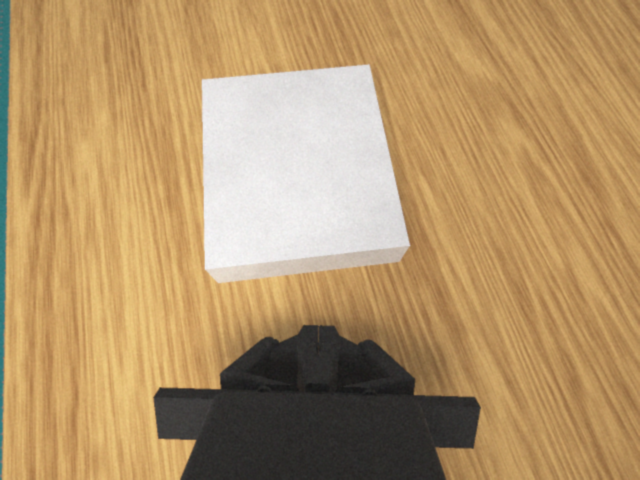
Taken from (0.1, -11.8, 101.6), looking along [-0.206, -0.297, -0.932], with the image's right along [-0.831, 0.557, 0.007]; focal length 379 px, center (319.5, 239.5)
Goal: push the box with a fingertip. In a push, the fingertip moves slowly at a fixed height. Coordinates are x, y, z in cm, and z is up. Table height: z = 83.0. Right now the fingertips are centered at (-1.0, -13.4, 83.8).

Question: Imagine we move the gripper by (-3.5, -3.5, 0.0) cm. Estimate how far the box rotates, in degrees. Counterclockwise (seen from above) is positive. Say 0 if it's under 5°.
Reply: 7

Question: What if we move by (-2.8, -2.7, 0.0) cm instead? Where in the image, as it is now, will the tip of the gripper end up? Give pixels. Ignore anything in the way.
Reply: (336, 261)

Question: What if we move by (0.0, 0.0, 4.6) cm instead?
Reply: (318, 326)
